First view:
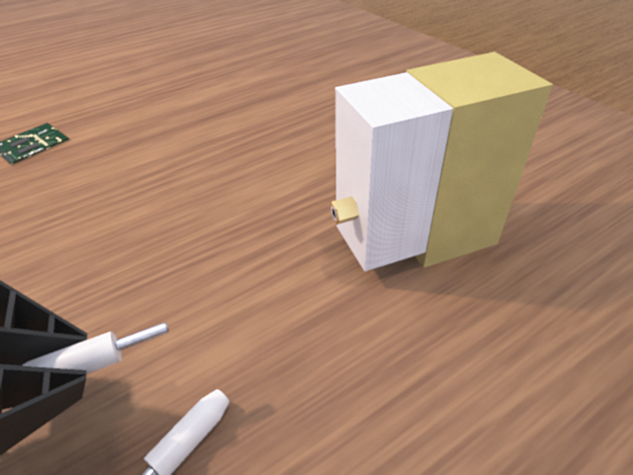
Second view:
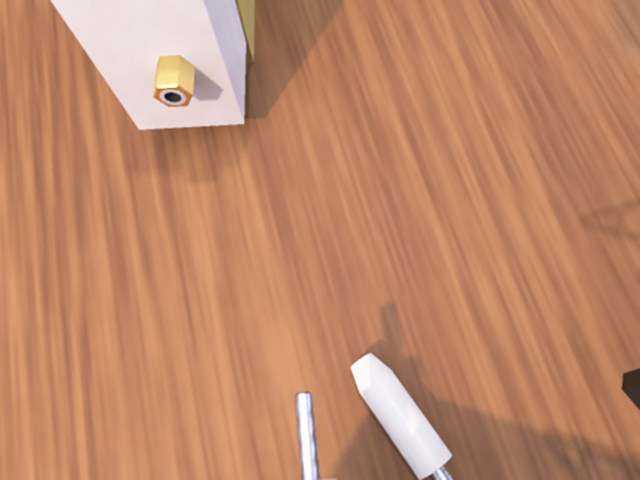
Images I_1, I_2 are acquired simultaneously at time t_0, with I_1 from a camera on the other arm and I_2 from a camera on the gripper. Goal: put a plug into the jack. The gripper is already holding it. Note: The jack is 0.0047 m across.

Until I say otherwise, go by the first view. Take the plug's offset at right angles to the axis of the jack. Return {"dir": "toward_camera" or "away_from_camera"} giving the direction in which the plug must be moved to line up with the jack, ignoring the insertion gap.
{"dir": "away_from_camera"}

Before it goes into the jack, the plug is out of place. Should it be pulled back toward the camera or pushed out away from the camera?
Pushed out
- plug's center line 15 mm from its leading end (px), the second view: [309, 467]
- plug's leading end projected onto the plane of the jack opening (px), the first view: [366, 265]
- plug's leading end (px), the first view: [167, 327]
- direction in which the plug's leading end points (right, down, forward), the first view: [0.91, -0.32, 0.27]
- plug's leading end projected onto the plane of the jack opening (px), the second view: [297, 91]
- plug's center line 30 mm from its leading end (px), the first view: [79, 359]

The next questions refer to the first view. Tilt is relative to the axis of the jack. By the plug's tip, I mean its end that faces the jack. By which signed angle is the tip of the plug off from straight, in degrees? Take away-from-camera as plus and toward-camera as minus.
+3°

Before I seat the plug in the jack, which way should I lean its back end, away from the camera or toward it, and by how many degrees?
Away from the camera, by 3 degrees.
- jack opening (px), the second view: [172, 97]
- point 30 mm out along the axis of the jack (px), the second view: [164, 197]
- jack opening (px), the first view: [334, 213]

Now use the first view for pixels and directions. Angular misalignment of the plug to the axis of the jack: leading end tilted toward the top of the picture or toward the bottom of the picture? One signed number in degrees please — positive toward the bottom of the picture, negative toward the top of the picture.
-3

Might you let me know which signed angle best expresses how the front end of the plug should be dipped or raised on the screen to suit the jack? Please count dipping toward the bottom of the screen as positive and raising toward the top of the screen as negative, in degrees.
+3°
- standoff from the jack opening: 7.83 cm
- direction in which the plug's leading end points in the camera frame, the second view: [-0.10, -0.93, 0.35]
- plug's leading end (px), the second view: [303, 391]
